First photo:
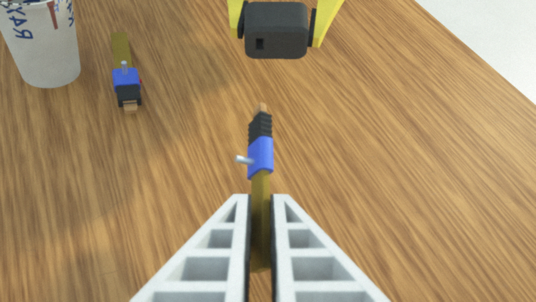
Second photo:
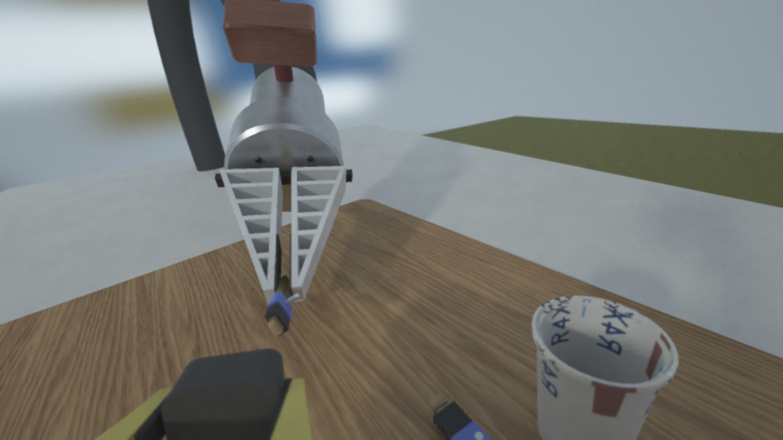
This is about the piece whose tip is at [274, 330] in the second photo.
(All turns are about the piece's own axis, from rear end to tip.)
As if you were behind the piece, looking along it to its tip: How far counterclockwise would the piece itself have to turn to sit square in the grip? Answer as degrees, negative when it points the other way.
28
